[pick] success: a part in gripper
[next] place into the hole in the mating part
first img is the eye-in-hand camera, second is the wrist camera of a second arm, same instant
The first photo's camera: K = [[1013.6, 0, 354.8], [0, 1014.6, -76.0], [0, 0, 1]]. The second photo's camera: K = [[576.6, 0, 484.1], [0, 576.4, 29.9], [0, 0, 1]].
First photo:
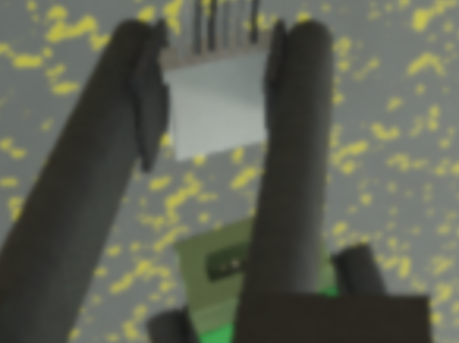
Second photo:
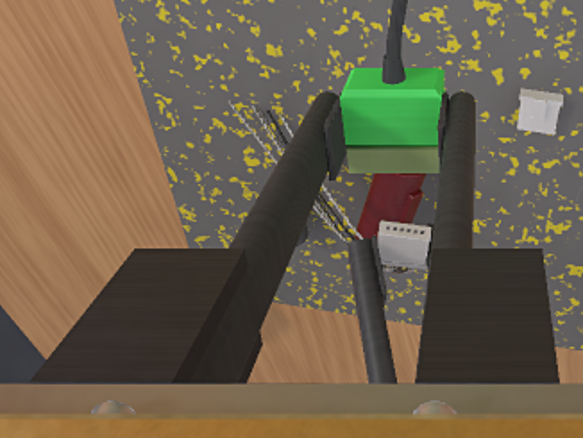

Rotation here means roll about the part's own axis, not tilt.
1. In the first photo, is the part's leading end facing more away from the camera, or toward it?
Away
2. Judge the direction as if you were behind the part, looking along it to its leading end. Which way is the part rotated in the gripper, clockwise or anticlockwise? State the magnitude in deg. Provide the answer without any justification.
21° anticlockwise
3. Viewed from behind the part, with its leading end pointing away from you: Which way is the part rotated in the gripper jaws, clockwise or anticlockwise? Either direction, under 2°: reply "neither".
Anticlockwise
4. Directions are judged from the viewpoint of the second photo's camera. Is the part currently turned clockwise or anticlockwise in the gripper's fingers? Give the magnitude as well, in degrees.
21° clockwise
